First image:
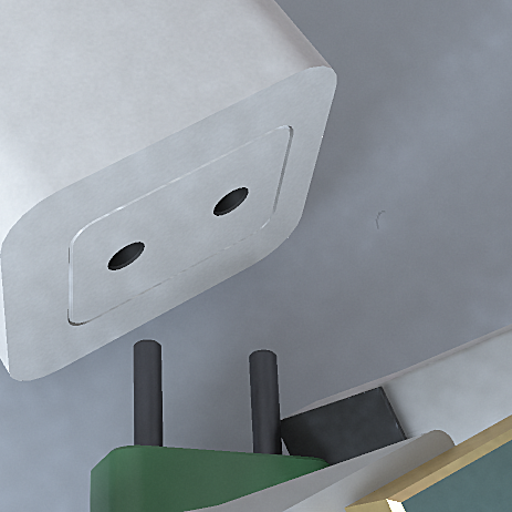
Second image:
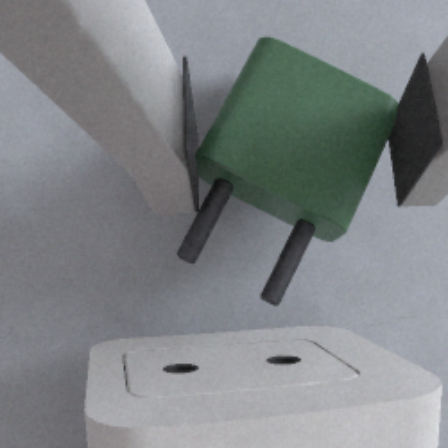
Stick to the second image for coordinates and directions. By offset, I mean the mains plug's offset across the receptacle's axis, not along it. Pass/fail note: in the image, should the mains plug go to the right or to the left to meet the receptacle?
To the right
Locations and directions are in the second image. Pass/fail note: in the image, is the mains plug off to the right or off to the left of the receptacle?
Off to the left
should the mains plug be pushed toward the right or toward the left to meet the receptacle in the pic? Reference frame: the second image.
toward the right
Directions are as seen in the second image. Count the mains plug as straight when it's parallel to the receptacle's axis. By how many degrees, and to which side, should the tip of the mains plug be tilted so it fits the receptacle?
28.5° to the right
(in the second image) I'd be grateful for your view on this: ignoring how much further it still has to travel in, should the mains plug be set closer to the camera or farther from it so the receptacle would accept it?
closer
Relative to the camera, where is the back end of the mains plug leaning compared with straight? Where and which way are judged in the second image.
Away from the camera
